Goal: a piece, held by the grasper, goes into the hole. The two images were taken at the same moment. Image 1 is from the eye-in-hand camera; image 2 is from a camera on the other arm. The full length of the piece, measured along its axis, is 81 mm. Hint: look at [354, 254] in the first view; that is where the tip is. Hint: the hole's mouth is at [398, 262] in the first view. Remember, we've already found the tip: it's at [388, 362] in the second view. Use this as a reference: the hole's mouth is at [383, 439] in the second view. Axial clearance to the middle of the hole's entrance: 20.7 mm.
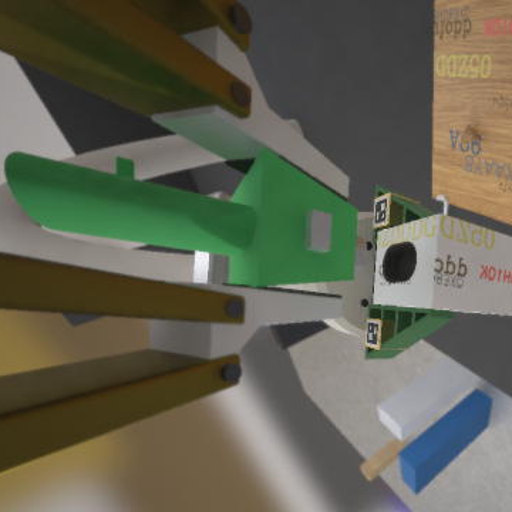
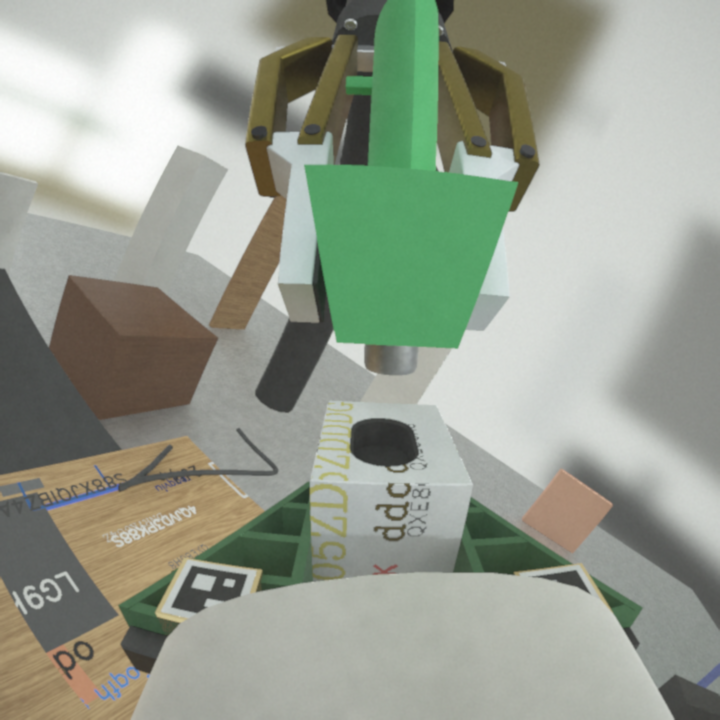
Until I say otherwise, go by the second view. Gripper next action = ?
It's lined up and straight, so slide it straight in.
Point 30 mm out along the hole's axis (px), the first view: [331, 250]
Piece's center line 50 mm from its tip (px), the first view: [201, 226]
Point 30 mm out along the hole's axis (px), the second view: [391, 323]
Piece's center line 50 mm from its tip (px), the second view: [400, 151]
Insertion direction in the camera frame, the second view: [-0.05, 0.96, 0.27]
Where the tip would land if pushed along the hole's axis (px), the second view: [383, 439]
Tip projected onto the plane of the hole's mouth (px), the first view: [398, 262]

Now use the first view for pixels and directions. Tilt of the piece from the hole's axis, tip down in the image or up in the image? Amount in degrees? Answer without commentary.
0°
